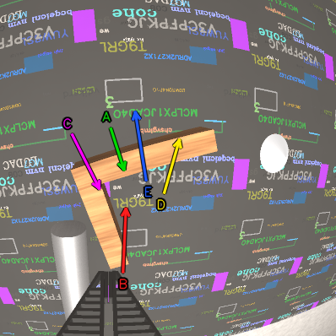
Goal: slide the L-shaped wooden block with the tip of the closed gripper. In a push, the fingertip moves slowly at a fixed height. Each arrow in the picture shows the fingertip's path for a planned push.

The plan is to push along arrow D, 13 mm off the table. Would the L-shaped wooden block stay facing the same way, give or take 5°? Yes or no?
No
